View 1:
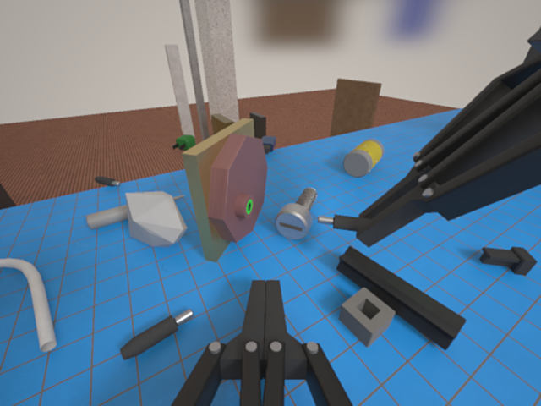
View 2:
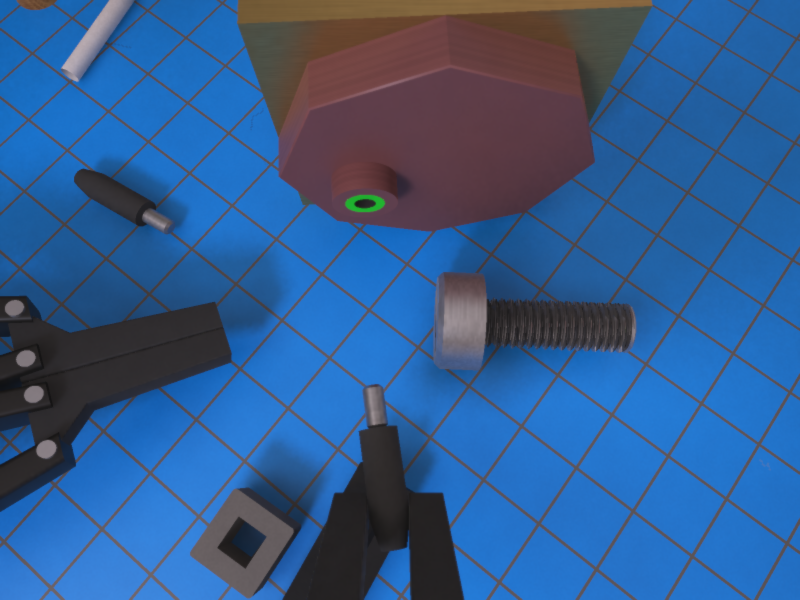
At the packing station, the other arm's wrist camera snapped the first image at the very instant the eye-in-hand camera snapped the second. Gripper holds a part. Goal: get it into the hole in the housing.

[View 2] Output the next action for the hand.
Tilt the part's rear end 5° left, pivoting on its tip. Then slide it straight in.
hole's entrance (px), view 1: (249, 206)
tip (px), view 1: (317, 219)
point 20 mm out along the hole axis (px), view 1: (274, 211)
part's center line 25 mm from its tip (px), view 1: (355, 224)
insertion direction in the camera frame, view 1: [-0.95, -0.17, 0.27]
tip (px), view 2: (372, 385)
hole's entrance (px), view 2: (365, 203)
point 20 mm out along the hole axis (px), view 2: (367, 270)
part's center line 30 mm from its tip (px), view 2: (388, 506)
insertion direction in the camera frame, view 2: [-0.05, -0.96, 0.28]
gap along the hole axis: 0.0516 m
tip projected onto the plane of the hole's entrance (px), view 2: (365, 203)
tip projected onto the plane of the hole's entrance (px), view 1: (249, 206)
